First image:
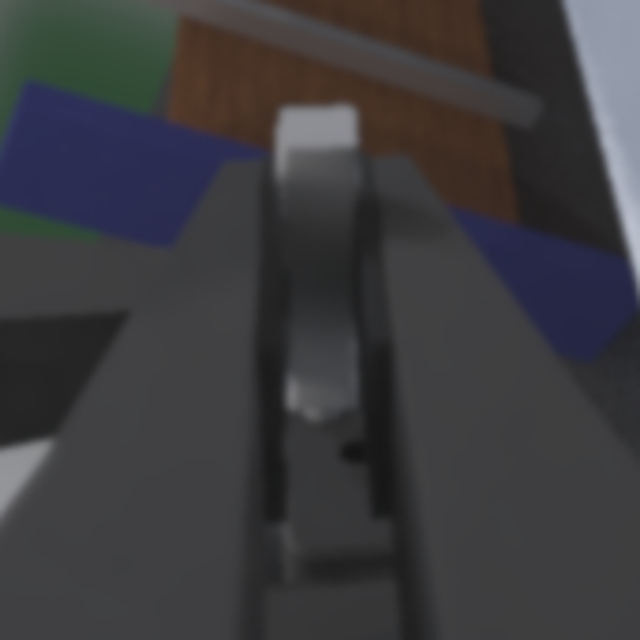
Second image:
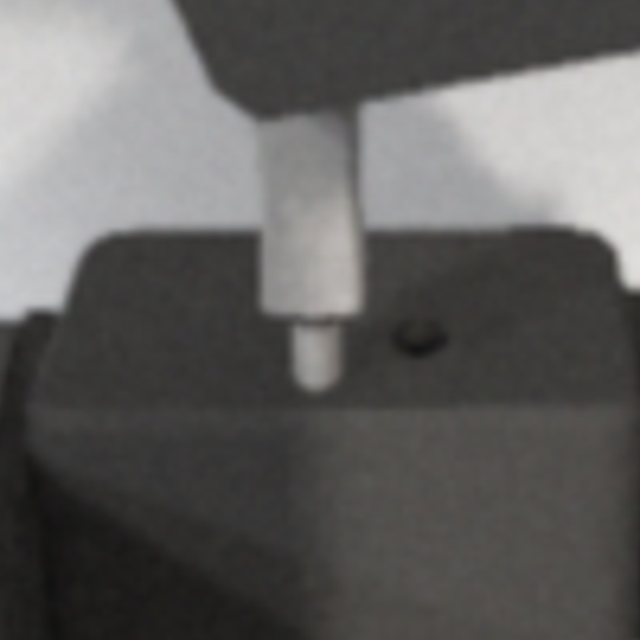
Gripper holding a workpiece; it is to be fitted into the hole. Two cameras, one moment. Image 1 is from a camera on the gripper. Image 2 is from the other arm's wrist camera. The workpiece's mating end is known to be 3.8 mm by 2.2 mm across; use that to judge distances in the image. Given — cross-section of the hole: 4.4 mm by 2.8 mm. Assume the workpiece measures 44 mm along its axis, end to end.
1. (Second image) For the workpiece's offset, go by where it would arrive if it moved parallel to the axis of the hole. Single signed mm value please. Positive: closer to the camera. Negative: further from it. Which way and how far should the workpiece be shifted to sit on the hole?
-3.3
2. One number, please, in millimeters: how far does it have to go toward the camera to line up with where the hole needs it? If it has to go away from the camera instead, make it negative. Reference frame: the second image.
-3.3 mm
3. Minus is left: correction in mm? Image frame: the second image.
4.9 mm
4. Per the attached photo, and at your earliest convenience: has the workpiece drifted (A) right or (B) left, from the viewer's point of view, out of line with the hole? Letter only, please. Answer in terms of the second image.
B
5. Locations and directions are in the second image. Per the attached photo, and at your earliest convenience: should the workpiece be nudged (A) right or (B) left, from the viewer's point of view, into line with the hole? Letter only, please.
A
